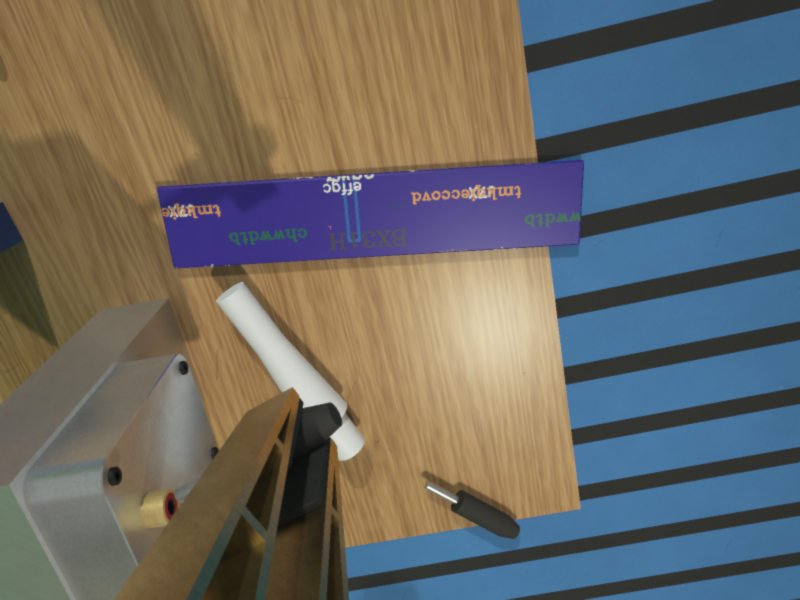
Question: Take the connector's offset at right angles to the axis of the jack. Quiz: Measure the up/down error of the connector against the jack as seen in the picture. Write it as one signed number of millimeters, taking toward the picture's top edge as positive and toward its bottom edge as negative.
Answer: +2.4 mm
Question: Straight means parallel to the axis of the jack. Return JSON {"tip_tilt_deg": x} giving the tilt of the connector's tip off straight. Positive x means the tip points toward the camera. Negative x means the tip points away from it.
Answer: {"tip_tilt_deg": -11}
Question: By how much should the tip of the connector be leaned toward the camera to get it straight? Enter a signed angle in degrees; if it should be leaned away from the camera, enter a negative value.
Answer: 11°
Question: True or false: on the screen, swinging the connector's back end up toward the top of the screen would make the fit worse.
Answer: True
